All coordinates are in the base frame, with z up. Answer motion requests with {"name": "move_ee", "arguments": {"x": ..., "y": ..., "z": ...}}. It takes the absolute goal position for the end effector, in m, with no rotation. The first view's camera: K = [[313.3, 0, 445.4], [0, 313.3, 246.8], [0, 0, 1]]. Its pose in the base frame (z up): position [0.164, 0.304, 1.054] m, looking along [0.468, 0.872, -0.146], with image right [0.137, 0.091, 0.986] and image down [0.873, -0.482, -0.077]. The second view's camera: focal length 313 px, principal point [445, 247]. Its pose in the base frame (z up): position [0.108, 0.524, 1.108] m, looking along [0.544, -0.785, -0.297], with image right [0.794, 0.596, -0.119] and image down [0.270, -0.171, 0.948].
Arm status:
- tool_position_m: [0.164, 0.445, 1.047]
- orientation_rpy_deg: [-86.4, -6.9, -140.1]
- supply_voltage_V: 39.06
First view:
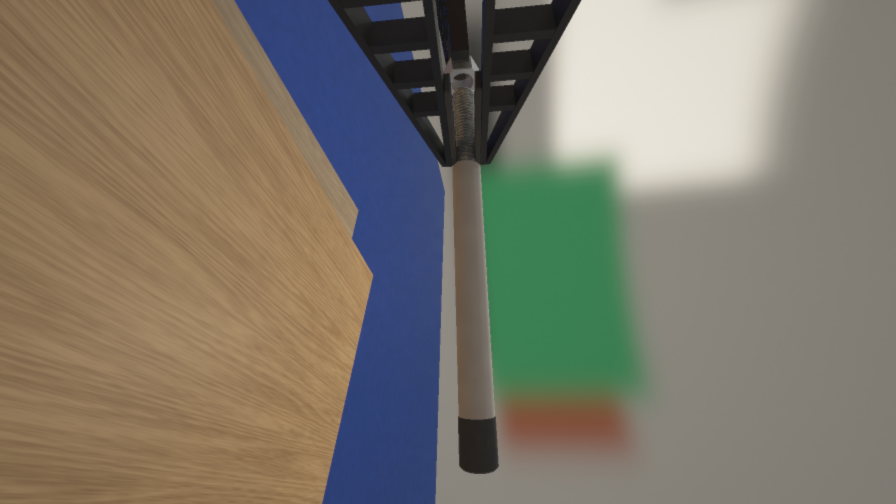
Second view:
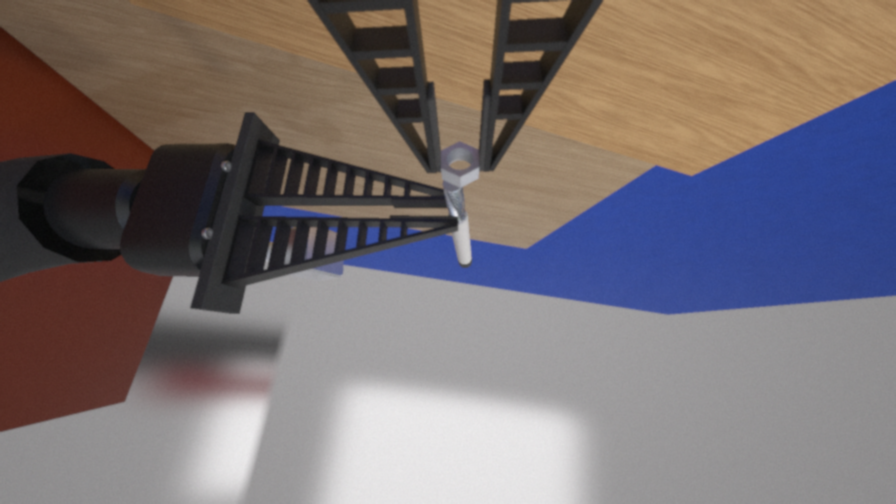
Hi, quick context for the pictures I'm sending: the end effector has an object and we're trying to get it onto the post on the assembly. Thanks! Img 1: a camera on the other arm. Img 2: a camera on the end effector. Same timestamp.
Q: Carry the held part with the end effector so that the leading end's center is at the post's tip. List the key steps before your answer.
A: Now at [0.164, 0.445, 1.047]
Move by [0.004, -0.009, 0.000]
x: 0.164 + 0.004 = 0.168
y: 0.445 - 0.009 = 0.436
z: 1.047 + 0.000 = 1.047
=> {"name": "move_ee", "arguments": {"x": 0.168, "y": 0.436, "z": 1.047}}
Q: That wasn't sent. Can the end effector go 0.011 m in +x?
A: {"name": "move_ee", "arguments": {"x": 0.175, "y": 0.445, "z": 1.047}}
